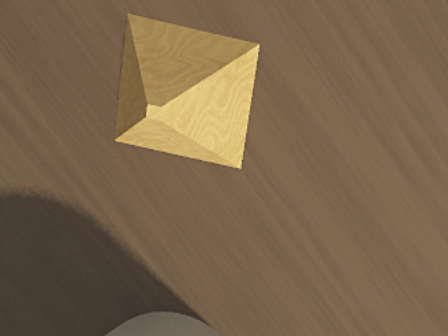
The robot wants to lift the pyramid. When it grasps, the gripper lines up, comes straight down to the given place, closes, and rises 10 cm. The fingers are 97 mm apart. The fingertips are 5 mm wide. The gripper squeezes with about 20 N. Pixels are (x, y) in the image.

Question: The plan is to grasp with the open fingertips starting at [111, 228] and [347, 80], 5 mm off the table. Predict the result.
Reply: It slips out of the fingers as they lift.
